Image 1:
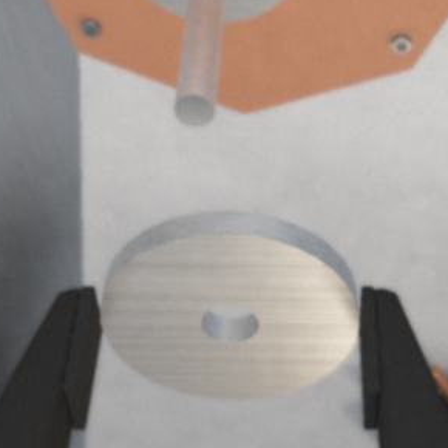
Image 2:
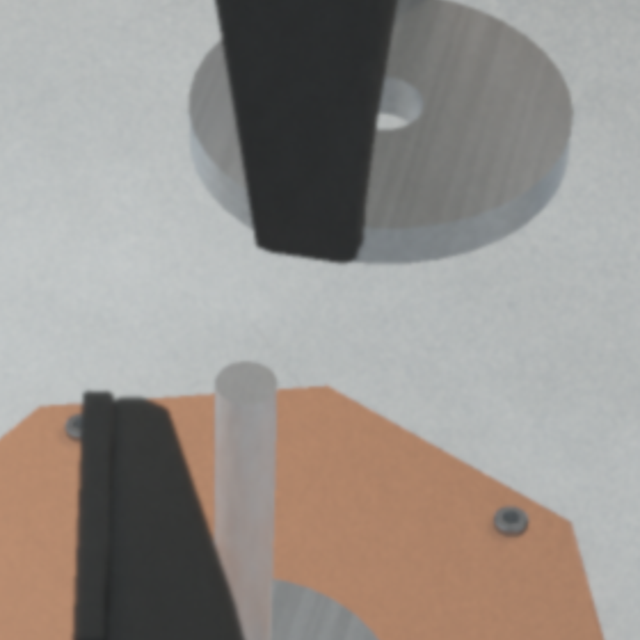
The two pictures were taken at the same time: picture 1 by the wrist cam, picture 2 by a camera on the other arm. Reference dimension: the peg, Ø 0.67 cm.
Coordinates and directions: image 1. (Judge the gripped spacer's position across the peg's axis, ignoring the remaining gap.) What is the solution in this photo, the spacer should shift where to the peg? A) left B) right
A
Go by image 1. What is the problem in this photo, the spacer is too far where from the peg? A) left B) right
B
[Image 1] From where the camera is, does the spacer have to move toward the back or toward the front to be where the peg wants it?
front
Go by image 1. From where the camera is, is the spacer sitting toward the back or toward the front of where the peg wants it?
back
